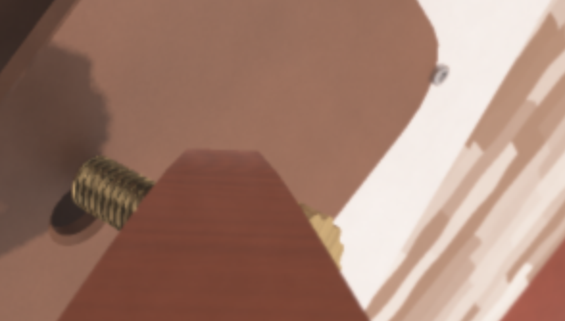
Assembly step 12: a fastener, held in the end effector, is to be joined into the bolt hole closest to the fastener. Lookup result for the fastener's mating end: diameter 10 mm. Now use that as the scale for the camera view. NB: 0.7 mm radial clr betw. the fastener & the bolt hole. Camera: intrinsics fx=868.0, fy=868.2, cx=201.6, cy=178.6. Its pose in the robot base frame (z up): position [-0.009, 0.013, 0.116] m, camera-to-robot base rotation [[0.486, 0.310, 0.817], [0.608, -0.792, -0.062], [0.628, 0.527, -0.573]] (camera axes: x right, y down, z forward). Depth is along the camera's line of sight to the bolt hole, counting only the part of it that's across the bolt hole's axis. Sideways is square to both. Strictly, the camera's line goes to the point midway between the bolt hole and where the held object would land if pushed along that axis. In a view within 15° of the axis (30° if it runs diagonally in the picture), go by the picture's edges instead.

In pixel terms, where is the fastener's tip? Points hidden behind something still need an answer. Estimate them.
(93, 181)
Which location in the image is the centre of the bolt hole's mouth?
(82, 213)
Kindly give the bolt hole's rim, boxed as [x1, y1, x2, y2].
[55, 186, 108, 239]
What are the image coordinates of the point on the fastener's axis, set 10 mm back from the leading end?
(132, 203)
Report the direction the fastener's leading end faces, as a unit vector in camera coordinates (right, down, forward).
[-0.72, -0.36, 0.60]
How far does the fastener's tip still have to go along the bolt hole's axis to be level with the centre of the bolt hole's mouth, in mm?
3 mm
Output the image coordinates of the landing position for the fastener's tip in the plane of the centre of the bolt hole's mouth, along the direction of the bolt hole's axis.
(83, 172)
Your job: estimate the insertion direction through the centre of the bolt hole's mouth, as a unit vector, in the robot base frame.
[0.00, 0.00, -1.00]
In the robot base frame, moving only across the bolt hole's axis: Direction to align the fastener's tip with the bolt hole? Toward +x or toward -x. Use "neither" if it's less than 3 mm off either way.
+x
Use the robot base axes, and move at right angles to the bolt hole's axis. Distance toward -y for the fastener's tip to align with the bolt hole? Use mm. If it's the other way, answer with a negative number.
7
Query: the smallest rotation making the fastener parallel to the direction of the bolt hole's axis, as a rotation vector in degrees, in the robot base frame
[11, 2, 0]
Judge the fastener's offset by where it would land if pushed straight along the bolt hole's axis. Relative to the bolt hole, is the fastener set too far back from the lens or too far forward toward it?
Too far forward toward the lens, 8 mm.
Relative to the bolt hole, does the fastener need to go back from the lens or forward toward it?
Back from the lens, 8 mm.
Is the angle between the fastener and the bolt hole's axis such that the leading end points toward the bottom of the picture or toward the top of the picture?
Down
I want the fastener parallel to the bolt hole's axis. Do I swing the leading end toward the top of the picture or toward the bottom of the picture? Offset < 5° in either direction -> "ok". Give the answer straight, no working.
Up
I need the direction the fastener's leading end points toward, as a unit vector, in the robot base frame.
[0.03, -0.19, -0.98]
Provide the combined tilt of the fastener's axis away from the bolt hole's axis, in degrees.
11°
